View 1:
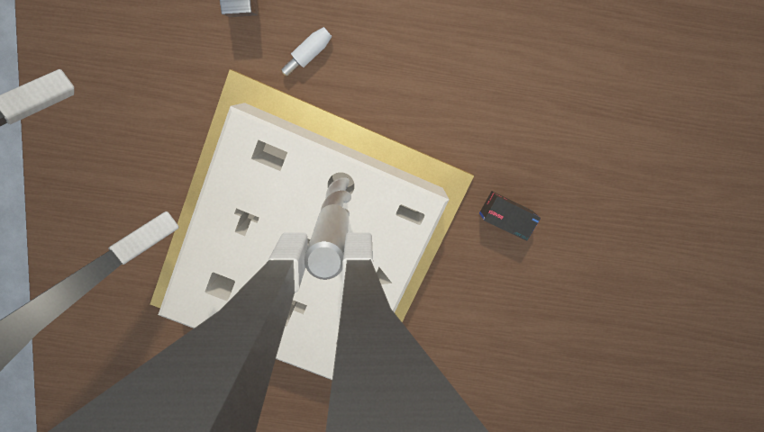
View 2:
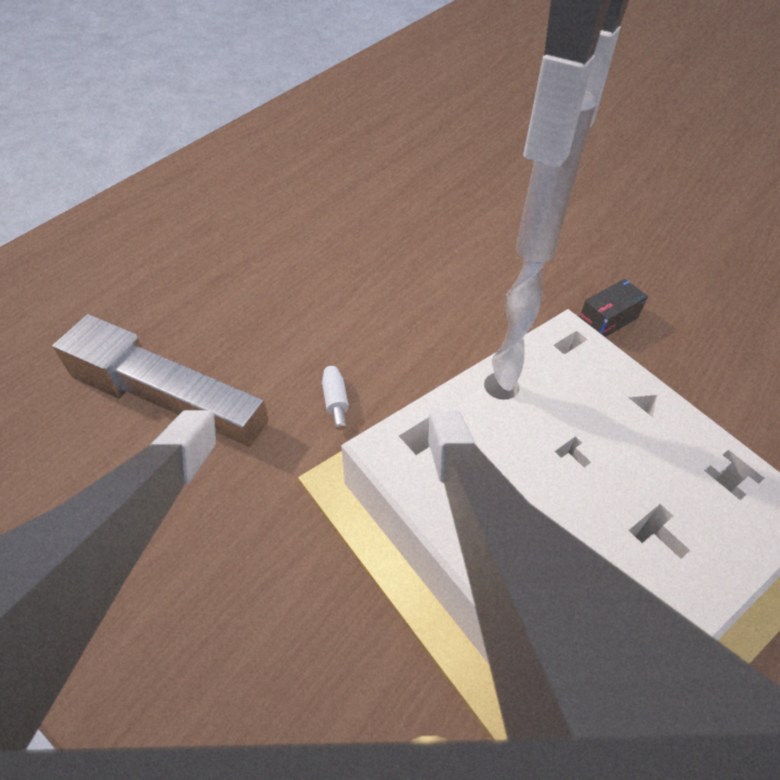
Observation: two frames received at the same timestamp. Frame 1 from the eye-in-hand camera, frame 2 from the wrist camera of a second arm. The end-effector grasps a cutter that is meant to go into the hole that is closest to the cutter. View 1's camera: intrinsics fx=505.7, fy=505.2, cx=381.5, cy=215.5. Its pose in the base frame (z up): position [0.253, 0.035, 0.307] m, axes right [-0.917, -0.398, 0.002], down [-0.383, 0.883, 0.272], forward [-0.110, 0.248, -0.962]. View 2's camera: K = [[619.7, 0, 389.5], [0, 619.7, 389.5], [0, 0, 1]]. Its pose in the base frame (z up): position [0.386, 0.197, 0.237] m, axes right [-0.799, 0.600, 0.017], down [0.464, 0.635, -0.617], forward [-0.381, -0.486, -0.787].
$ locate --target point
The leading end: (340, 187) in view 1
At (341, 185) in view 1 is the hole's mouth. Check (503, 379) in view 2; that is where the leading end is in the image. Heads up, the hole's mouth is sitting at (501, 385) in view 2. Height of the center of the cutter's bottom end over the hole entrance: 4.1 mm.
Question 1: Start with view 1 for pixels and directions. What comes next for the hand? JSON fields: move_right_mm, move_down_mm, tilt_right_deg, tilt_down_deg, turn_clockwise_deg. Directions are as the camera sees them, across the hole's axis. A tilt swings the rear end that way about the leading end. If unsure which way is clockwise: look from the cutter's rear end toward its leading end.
{"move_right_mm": -0.1, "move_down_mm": 0.0, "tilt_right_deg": -2, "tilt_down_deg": 1, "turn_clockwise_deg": 0}
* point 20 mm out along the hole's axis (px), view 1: (338, 194)
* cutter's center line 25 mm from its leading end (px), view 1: (338, 197)
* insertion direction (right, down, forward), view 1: [0.00, -0.27, 0.96]
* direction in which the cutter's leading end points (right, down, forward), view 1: [-0.03, -0.26, 0.97]
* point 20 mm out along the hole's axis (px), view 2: (509, 353)
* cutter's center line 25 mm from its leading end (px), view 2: (514, 336)
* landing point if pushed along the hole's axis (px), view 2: (501, 385)
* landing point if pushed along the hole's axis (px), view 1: (341, 185)
